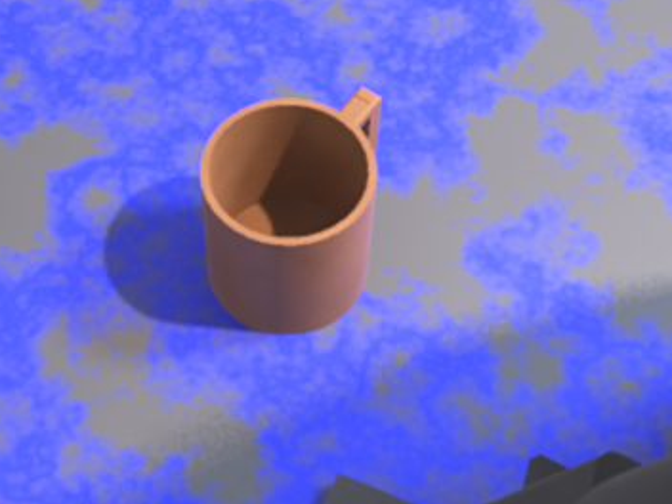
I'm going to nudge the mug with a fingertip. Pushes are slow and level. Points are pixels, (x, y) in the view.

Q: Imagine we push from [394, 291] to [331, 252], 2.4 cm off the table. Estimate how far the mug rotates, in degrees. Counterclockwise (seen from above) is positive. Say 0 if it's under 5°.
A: 0
